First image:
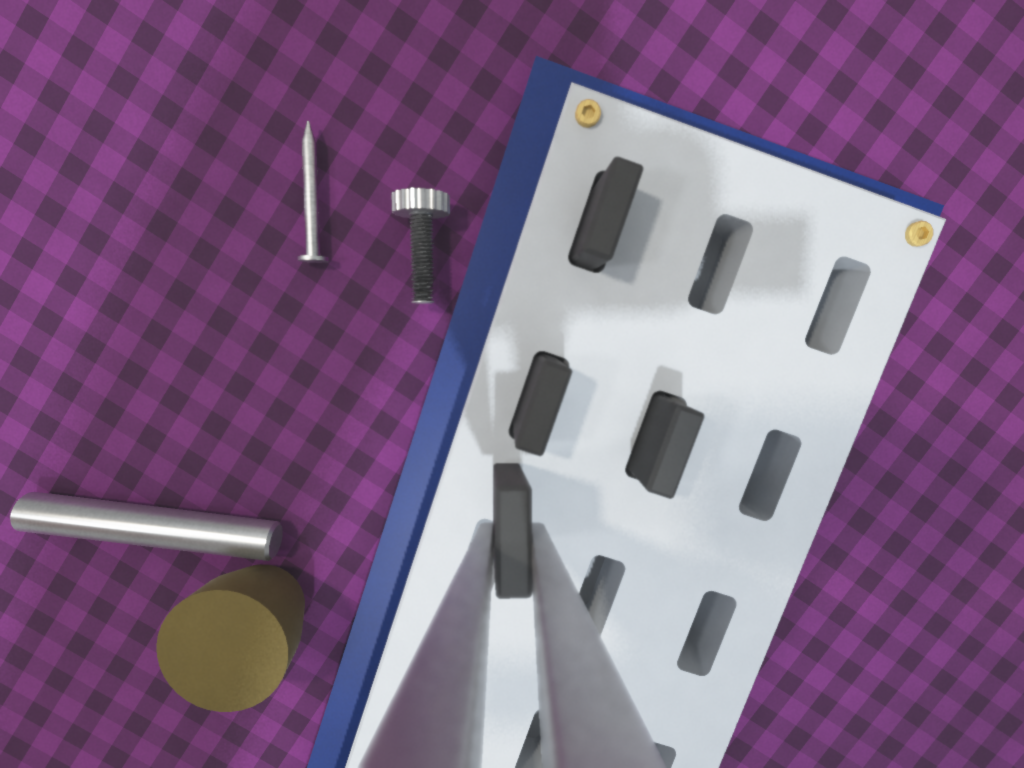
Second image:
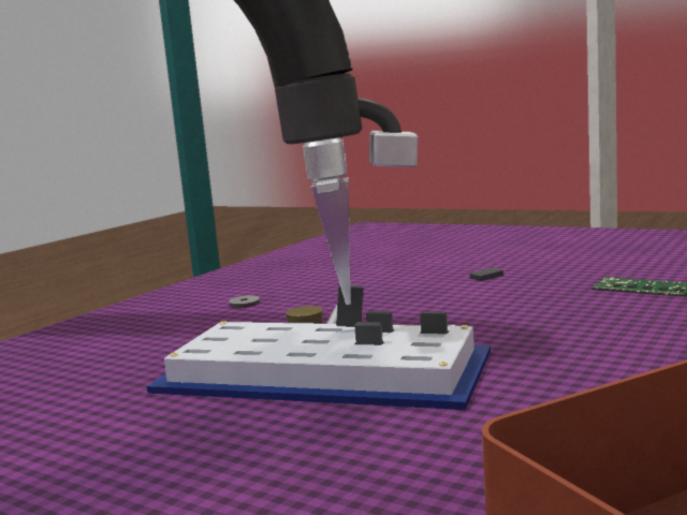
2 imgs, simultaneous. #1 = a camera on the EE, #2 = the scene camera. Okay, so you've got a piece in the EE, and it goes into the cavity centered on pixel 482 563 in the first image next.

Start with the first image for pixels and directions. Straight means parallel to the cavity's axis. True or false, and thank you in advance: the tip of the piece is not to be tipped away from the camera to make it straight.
True

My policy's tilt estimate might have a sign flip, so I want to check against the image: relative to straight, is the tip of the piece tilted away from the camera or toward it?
The tip is tilted away from the camera.

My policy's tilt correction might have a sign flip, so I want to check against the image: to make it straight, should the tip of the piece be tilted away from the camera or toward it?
The tip should be tilted toward the camera.

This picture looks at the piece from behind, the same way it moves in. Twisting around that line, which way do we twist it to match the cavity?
Clockwise.

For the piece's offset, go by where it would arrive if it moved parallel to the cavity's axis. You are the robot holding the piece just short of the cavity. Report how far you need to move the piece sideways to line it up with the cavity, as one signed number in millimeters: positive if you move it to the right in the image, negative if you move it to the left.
-5.2 mm

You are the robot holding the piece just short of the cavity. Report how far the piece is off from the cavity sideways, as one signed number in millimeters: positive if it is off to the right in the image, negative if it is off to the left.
+5.2 mm

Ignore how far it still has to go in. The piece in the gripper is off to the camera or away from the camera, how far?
To the camera, 16.0 mm.
